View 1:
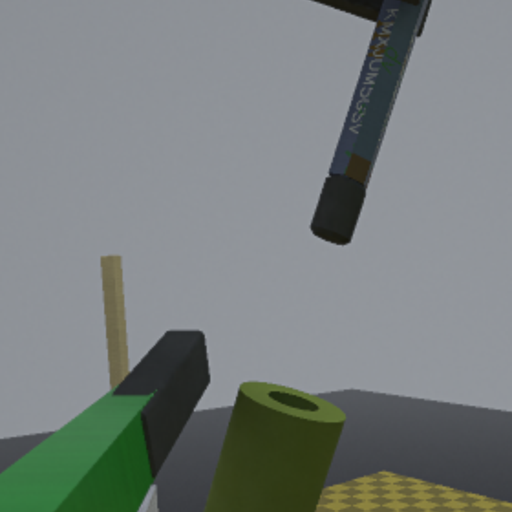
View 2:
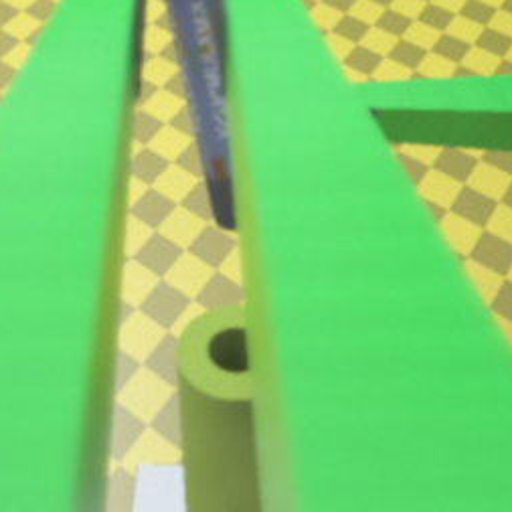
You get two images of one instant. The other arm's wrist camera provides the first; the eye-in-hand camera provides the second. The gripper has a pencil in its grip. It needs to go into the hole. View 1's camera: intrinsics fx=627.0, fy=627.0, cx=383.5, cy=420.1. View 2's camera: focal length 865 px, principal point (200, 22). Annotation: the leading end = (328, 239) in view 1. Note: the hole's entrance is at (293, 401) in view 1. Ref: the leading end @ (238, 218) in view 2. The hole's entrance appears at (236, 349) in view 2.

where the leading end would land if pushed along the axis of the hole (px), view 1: (281, 397)
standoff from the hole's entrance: 36.4 mm
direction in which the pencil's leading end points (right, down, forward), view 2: [0.18, 0.88, 0.45]

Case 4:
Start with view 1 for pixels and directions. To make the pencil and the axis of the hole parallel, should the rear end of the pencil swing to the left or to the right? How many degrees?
1° left
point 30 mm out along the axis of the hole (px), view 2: (234, 235)
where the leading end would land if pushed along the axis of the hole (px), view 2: (240, 360)
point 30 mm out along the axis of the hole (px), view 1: (333, 272)
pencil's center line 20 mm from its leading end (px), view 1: (358, 147)

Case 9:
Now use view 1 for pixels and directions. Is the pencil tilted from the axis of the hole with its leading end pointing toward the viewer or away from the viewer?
toward

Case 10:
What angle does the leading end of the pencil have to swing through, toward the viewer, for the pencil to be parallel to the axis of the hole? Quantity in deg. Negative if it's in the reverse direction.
-9
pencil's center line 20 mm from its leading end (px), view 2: (220, 130)
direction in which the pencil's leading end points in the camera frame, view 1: [-0.32, 0.95, 0.07]

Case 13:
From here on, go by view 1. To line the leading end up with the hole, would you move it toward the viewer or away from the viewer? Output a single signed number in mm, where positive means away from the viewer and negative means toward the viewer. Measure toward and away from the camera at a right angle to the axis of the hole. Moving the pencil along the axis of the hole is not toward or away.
0.2

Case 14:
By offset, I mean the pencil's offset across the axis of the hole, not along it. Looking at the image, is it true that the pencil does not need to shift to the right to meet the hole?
No

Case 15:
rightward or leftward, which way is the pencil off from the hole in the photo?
leftward
